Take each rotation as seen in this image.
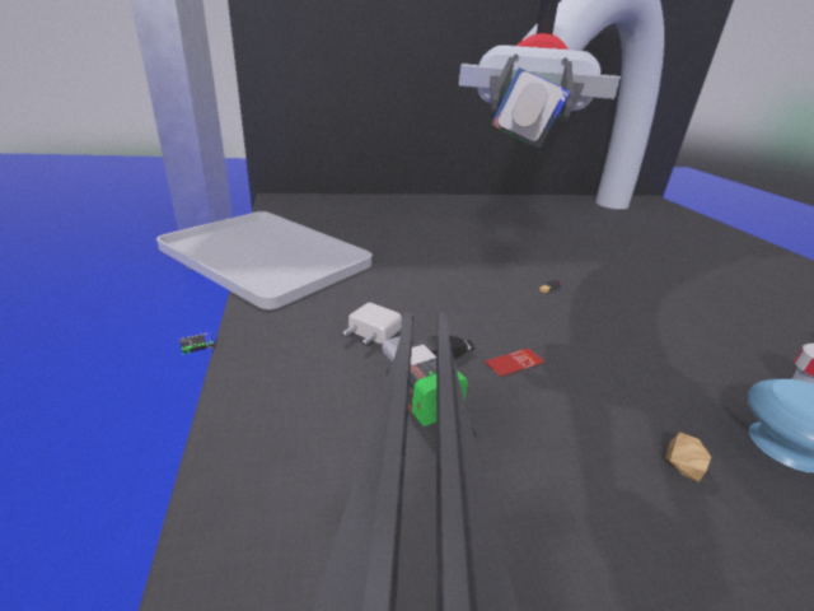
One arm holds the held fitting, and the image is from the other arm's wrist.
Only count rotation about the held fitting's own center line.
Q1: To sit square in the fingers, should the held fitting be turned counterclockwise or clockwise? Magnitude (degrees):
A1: Counterclockwise, 18.4°
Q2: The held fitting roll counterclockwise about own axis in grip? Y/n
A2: No
